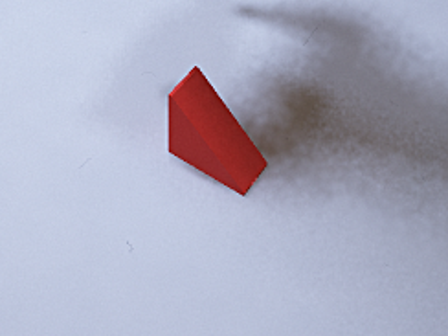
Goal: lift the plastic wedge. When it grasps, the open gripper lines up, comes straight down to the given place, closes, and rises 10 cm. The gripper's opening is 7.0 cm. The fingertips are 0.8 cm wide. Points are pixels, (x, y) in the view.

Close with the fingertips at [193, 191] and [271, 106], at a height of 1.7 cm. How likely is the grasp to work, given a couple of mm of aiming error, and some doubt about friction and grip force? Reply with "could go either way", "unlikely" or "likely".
could go either way
